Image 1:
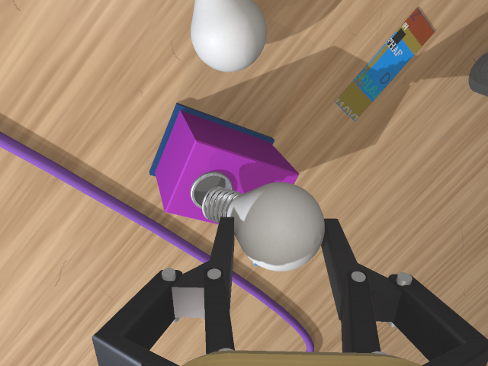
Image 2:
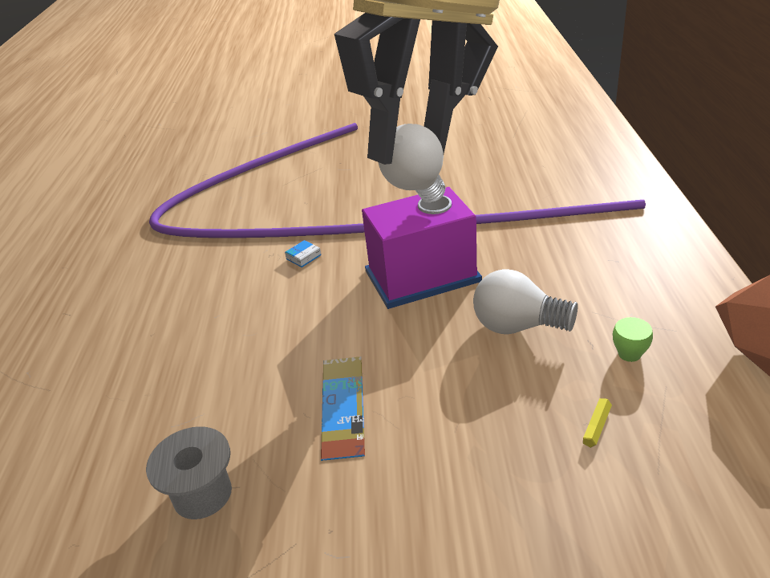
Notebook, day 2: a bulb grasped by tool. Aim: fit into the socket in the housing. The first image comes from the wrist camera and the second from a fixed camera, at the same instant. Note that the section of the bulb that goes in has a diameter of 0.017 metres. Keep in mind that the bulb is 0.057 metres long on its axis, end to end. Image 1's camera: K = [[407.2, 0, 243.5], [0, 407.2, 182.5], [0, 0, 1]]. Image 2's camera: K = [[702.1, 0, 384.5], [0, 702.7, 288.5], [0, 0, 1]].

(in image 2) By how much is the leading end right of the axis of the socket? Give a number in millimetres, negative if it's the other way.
-0.7
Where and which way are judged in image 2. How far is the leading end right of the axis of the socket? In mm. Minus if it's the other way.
-0.7
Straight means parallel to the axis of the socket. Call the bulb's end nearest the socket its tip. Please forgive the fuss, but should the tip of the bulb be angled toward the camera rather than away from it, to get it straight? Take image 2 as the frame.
Yes
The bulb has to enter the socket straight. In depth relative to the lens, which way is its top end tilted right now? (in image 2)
Toward the lens
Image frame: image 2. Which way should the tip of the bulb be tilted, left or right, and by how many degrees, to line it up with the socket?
Left, 17 degrees
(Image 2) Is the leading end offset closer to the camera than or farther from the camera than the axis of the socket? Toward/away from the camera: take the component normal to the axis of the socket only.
farther
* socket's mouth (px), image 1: [212, 192]
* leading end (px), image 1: [213, 202]
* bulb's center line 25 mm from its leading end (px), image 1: [254, 217]
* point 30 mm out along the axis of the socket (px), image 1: [228, 226]
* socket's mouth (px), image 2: [434, 202]
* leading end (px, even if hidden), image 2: [432, 191]
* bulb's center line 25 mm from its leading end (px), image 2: [418, 169]
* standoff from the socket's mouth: 7.1 mm
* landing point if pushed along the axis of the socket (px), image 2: [433, 201]
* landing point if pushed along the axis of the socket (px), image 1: [210, 195]
